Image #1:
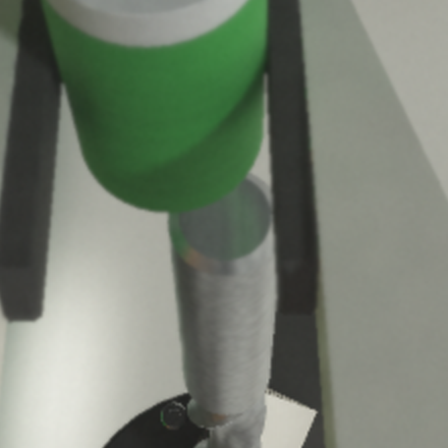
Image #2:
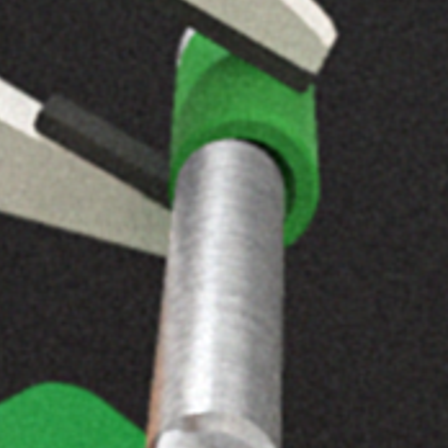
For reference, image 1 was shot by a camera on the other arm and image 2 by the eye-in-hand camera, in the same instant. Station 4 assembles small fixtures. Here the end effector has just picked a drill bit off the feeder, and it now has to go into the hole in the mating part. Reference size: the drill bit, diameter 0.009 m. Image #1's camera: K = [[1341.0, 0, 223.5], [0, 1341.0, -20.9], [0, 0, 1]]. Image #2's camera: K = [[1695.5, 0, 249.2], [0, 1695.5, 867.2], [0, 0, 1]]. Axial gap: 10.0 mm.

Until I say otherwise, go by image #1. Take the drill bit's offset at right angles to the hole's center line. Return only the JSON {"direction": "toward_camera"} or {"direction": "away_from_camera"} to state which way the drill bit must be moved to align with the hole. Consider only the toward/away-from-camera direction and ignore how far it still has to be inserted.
{"direction": "away_from_camera"}

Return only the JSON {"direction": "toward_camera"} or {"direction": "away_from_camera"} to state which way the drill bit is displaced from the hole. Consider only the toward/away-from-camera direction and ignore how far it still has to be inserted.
{"direction": "toward_camera"}

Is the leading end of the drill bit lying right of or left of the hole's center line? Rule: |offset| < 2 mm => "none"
right

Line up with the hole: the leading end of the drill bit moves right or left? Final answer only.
left

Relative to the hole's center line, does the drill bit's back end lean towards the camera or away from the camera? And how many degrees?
1° towards

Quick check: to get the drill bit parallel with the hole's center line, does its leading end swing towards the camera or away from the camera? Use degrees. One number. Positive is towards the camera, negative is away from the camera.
1

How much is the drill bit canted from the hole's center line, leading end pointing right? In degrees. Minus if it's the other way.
1
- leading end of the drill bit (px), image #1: [225, 216]
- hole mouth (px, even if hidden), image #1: [171, 127]
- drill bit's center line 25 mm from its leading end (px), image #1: [226, 319]
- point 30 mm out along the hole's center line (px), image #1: [187, 267]
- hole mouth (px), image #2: [243, 191]
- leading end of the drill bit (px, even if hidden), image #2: [230, 190]
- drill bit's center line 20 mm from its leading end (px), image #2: [222, 309]
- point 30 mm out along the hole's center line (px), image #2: [242, 364]
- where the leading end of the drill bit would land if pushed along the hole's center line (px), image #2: [231, 139]
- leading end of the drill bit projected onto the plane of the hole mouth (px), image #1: [223, 164]

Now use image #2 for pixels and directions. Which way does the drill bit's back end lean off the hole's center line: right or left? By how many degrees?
1° left

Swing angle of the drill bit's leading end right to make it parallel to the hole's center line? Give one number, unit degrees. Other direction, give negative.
-1
